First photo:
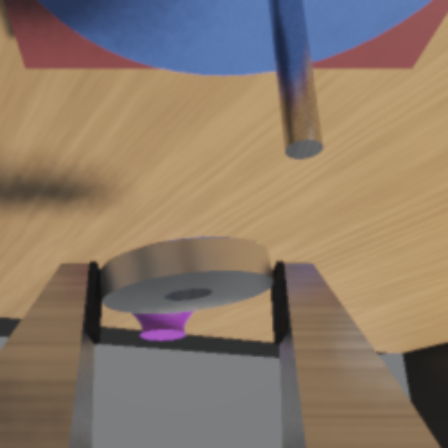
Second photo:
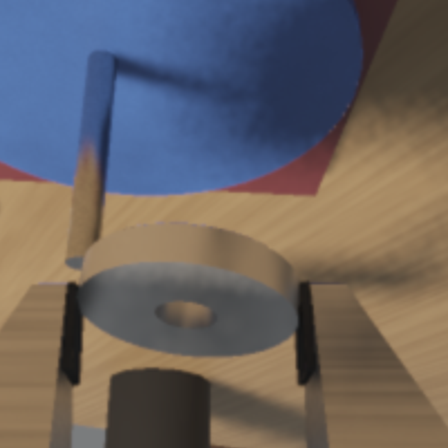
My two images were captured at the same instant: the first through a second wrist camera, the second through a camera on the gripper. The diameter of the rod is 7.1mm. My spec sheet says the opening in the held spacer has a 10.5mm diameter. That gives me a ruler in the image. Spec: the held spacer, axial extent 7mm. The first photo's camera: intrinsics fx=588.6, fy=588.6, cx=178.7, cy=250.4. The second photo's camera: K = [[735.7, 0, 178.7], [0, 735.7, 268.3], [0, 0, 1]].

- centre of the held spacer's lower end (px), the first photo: (184,264)
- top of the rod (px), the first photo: (304,149)
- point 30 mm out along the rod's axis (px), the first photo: (323,305)
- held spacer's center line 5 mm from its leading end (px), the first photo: (187,286)
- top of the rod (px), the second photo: (82,264)
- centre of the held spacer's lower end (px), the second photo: (190,279)
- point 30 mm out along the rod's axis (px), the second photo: (68,406)
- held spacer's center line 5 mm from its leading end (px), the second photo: (187,305)
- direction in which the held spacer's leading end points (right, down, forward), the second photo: [0.12, -0.88, 0.47]
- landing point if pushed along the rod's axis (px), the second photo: (192,210)
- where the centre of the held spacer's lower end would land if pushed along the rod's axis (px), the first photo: (182,208)

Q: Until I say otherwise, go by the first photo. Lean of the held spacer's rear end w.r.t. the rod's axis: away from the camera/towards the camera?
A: away

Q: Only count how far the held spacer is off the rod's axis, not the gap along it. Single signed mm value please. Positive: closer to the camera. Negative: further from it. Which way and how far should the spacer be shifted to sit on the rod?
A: 21.3

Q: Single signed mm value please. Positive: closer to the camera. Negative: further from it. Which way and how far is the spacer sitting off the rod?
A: -21.3

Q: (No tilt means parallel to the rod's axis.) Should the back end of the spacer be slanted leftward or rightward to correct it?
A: It should be slanted leftward.

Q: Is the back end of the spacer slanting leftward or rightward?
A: It slants rightward.
